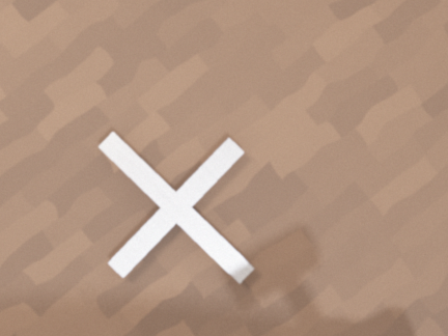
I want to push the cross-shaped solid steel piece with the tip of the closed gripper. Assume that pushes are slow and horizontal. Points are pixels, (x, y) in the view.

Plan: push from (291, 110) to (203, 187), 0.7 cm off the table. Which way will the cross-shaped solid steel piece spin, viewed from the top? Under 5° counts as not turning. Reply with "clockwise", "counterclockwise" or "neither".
neither
